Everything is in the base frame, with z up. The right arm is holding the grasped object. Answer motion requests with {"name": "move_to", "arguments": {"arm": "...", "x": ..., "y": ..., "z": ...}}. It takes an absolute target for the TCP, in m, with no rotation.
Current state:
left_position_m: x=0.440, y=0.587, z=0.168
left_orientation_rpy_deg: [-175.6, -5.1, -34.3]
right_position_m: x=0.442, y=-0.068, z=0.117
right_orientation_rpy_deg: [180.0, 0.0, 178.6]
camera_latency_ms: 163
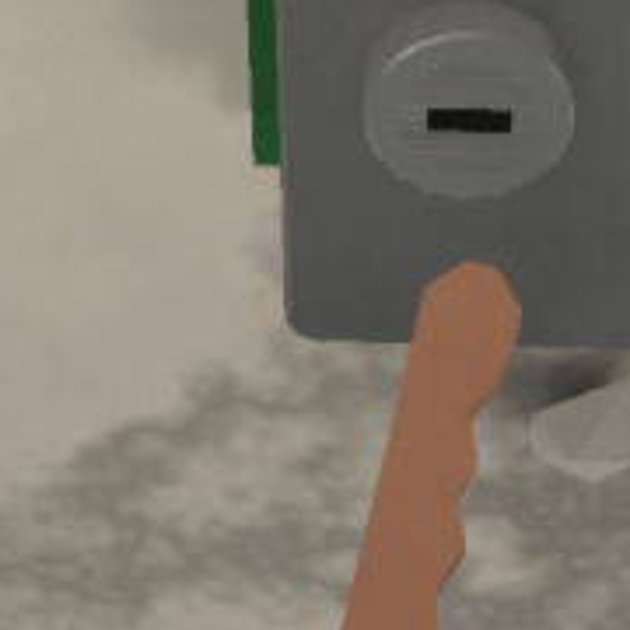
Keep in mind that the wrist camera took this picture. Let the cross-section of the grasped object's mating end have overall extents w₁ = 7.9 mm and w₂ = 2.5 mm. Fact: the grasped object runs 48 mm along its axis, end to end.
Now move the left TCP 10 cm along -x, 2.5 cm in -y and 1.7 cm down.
{"name": "move_to", "arguments": {"arm": "left", "x": 0.340, "y": 0.562, "z": 0.151}}
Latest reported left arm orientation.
[-175.6, -5.1, -34.3]
